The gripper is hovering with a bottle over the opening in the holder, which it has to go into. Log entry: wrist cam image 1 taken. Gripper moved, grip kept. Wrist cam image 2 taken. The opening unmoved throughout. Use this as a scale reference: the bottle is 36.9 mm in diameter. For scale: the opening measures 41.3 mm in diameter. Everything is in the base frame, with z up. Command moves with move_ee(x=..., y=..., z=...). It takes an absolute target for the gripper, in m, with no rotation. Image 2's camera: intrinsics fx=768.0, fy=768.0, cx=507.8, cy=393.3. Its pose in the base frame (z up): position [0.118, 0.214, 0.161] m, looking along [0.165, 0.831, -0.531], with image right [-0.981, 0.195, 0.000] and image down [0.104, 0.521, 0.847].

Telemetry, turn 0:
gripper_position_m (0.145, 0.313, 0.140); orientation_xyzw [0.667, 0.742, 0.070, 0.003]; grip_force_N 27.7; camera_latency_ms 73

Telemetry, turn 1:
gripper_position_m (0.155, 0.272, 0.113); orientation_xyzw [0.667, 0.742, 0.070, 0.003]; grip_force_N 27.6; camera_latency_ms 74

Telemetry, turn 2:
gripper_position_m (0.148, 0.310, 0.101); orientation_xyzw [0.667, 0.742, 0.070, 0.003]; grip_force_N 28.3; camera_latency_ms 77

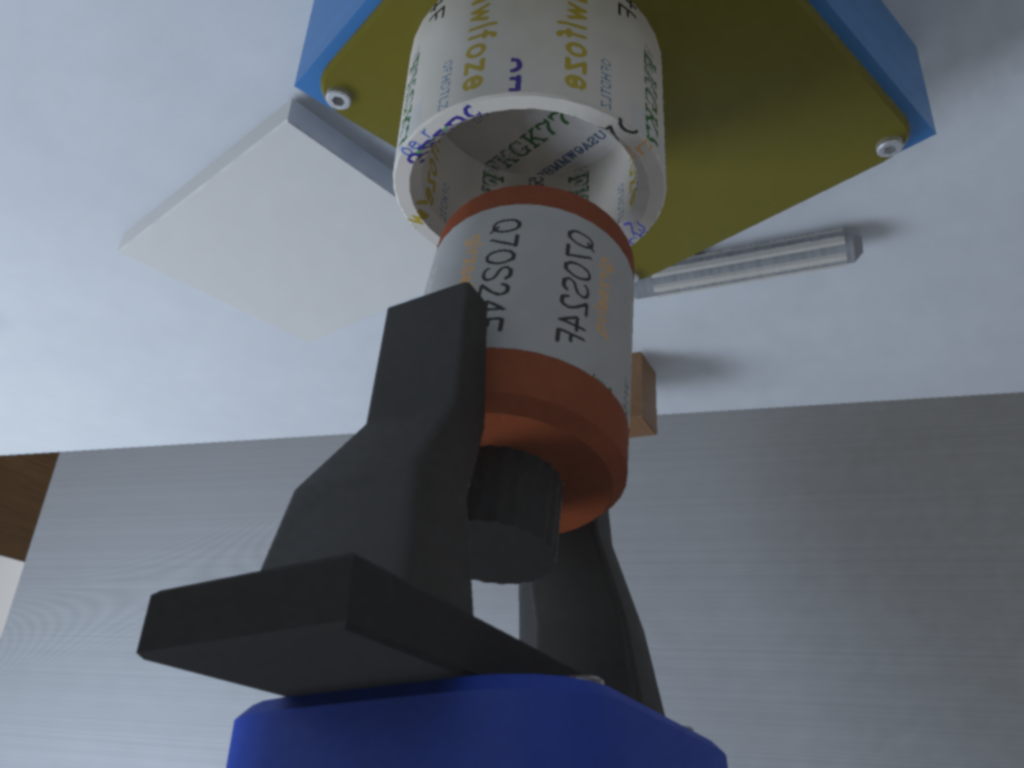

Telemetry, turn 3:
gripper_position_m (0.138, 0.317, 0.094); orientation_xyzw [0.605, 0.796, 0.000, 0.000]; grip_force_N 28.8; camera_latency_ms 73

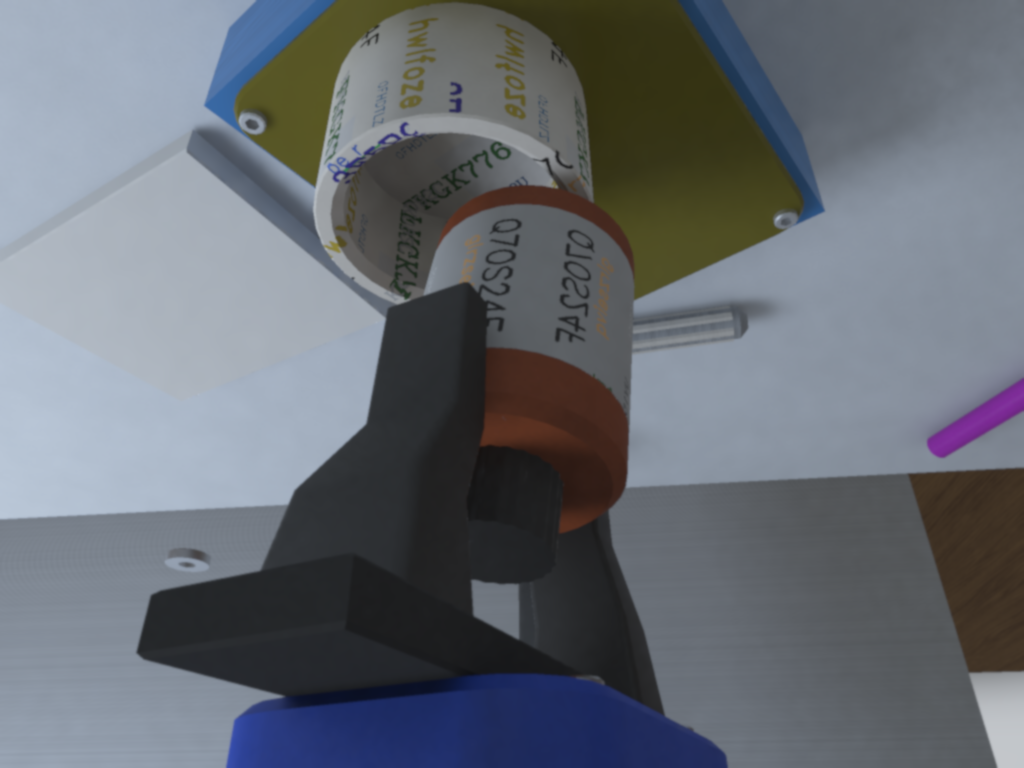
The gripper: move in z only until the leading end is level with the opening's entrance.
move_ee(x=0.138, y=0.317, z=0.091)
